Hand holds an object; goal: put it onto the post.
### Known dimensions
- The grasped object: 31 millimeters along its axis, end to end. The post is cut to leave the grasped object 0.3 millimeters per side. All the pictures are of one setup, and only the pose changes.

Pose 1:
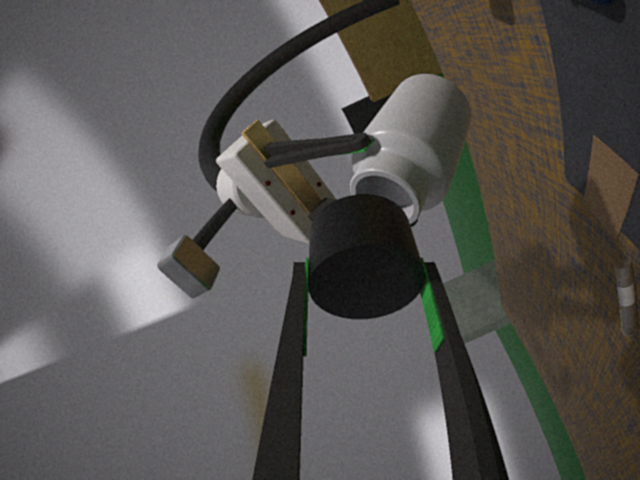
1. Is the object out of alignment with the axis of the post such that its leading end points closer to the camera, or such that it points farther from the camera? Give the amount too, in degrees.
Farther, 22°

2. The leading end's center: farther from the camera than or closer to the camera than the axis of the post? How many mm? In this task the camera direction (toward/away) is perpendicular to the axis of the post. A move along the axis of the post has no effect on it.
Closer, 8.3 mm

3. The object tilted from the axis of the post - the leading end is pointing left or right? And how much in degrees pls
Left, 25°

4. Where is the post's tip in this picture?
[383, 200]

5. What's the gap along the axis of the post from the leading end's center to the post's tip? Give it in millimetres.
32.1 mm

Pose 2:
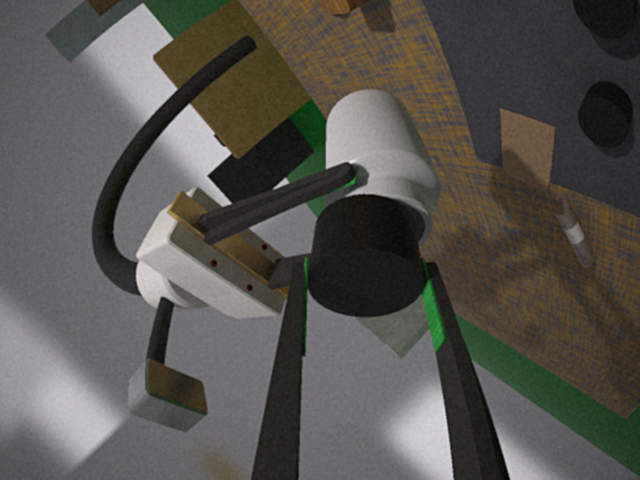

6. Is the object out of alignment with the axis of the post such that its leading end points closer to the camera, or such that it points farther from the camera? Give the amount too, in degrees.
Farther, 1°

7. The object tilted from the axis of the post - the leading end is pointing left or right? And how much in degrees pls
Right, 3°

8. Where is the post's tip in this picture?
[389, 231]

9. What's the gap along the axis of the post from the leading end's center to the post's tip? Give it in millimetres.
1.6 mm

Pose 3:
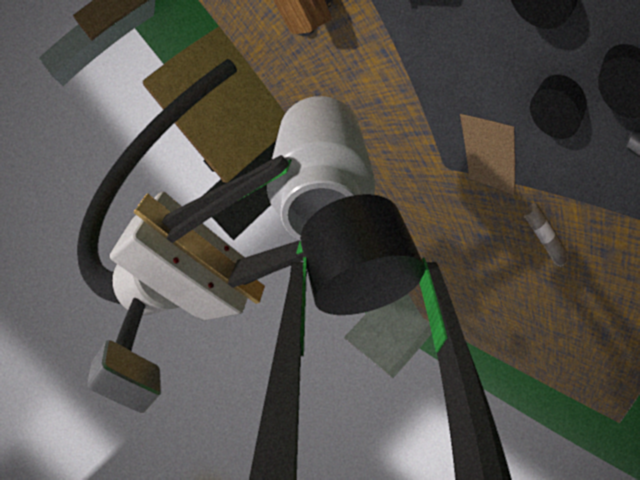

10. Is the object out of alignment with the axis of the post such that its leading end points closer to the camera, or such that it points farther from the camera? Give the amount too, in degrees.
Closer, 12°

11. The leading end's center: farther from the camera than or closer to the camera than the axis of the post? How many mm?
Closer, 4.5 mm

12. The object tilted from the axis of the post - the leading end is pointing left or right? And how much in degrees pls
Left, 11°

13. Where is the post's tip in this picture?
[321, 216]

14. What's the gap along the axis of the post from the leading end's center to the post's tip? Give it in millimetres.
17.2 mm

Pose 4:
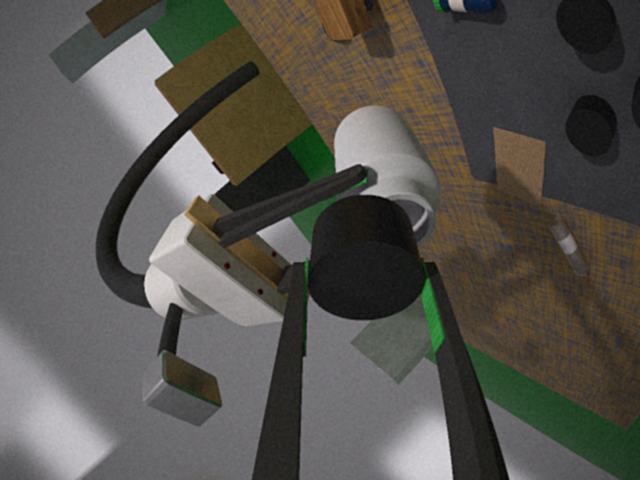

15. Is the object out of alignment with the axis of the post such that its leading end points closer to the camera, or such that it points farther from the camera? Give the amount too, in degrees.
Farther, 2°

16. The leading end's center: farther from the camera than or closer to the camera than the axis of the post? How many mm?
Closer, 10.3 mm

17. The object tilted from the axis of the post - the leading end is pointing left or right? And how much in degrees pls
Right, 2°

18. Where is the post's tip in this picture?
[397, 226]

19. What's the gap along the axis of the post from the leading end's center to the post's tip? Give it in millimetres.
14.1 mm

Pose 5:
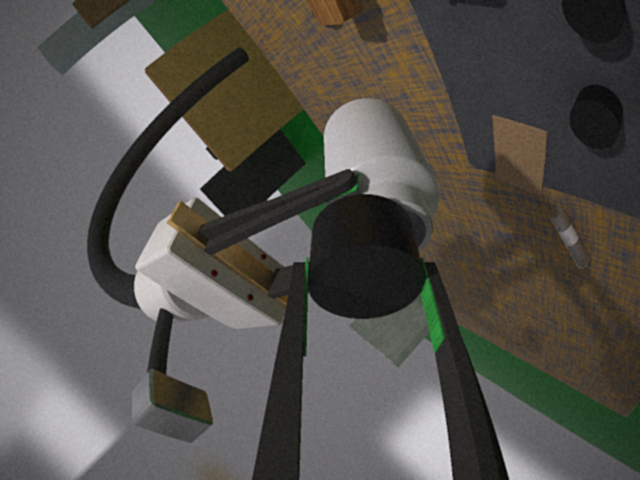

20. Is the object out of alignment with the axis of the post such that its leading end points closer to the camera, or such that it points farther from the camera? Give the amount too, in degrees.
Farther, 2°

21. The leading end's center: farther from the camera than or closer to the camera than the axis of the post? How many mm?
Closer, 5.8 mm

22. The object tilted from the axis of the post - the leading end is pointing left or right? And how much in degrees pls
Right, 2°

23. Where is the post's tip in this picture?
[391, 236]

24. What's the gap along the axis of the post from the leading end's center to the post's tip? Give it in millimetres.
1.2 mm
